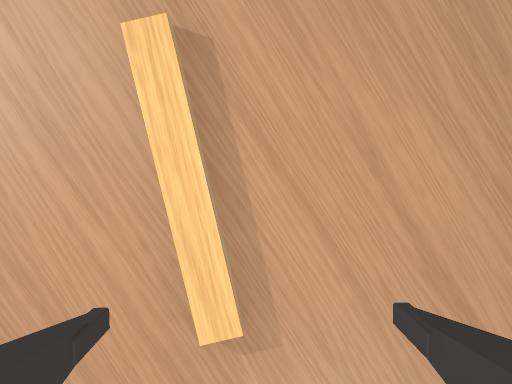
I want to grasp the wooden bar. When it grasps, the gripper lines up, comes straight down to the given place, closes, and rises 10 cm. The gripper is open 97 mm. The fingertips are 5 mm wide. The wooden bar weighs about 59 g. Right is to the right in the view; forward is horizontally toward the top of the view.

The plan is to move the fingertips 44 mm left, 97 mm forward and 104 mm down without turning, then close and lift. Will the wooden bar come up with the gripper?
Yes

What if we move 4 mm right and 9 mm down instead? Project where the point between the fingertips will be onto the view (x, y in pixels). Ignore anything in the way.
[262, 305]
